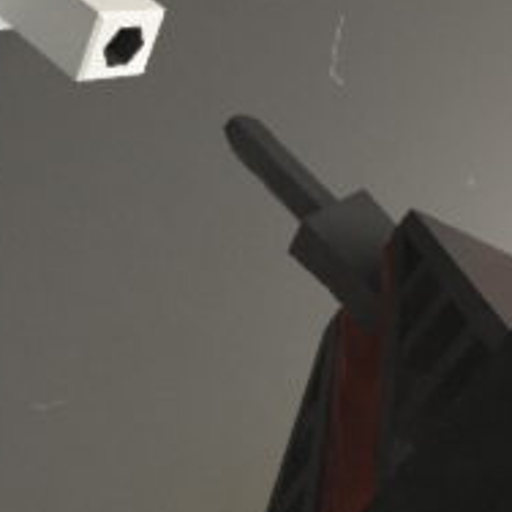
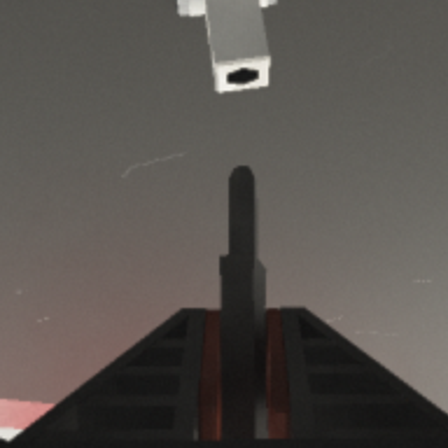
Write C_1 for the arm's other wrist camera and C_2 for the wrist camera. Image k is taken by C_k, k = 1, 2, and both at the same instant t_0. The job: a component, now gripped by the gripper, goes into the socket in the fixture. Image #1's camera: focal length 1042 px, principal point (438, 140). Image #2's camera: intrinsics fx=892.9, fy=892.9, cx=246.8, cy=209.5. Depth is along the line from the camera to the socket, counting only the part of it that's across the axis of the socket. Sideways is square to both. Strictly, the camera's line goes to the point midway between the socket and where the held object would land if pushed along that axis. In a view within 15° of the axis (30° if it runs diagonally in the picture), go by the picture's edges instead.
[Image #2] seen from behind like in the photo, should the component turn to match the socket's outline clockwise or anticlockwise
clockwise
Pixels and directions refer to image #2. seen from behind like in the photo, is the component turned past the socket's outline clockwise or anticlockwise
anticlockwise
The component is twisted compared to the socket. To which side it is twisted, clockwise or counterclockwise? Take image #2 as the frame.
Counterclockwise
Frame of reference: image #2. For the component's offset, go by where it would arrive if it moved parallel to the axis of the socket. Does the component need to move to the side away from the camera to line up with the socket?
No
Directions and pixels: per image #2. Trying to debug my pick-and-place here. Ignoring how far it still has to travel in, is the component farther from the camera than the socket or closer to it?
Farther
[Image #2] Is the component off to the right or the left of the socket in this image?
The left
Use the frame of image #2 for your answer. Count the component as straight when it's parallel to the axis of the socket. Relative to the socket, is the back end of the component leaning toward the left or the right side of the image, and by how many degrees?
Toward the left side, 8 degrees
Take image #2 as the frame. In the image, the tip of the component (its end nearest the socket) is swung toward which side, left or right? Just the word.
right
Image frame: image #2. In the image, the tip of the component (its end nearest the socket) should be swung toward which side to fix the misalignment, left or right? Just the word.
left
